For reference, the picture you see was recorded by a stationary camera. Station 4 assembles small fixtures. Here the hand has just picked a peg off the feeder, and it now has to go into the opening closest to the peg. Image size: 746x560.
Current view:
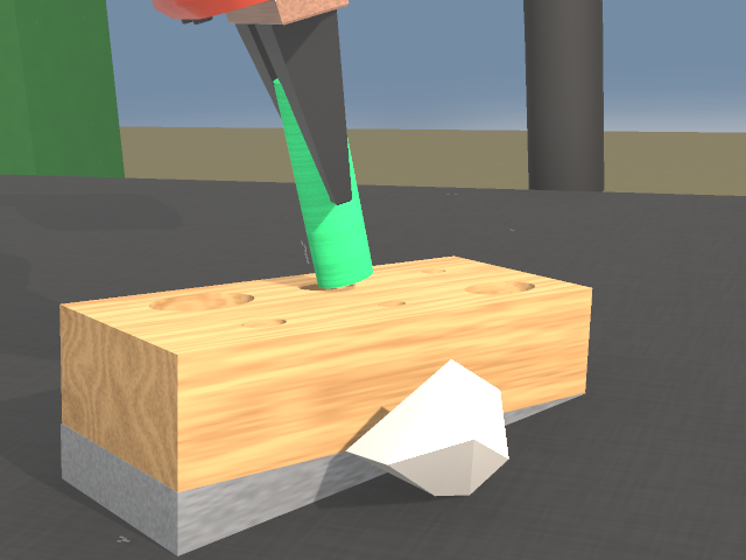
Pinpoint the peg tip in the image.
[345, 278]
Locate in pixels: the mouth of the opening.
[327, 285]
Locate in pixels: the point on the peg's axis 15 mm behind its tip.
[336, 231]
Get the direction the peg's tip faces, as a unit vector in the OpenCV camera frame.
[0.16, 0.87, 0.47]
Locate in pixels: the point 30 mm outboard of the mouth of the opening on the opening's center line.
[329, 181]
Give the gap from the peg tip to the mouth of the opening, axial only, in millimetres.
4
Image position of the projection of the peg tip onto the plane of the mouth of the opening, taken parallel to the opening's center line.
[345, 290]
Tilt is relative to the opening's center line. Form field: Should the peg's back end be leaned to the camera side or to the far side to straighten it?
The back end should be leaned 17.0° to the far side.
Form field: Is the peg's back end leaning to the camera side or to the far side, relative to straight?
The back end leans 17.0° to the camera side.
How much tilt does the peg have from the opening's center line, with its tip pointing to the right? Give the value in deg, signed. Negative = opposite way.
+11.8
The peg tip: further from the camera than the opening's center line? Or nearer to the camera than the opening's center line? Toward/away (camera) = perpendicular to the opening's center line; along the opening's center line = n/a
nearer
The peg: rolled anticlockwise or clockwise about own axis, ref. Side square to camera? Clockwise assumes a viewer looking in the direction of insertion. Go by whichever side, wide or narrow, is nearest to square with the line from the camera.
anticlockwise
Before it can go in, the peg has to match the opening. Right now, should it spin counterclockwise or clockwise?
counterclockwise
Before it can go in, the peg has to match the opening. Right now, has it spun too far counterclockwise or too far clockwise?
clockwise
